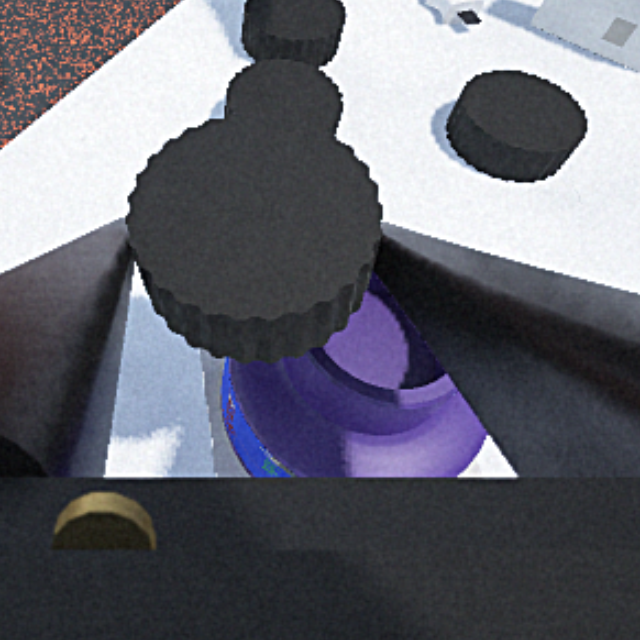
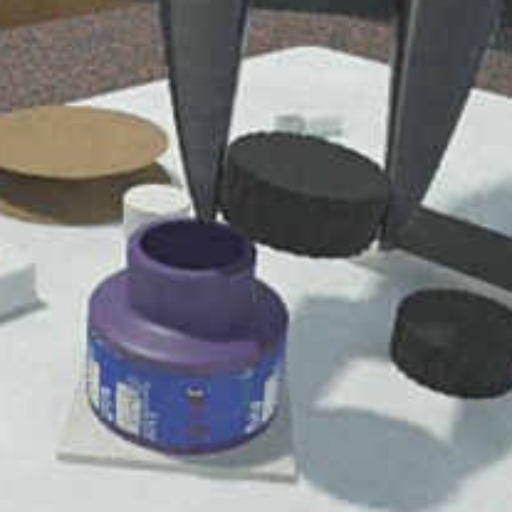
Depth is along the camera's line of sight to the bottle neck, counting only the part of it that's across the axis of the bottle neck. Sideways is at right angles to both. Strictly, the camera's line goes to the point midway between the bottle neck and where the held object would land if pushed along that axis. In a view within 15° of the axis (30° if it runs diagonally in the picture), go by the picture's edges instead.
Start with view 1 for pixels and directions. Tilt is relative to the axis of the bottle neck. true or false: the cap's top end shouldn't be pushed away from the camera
false
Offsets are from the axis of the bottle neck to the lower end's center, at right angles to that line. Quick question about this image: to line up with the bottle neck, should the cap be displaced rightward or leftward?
It should be displaced rightward.
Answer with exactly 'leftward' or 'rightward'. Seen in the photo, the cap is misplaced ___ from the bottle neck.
leftward
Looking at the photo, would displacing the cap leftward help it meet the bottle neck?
No
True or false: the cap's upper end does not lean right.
true
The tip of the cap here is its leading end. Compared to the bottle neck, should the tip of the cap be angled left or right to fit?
Left.
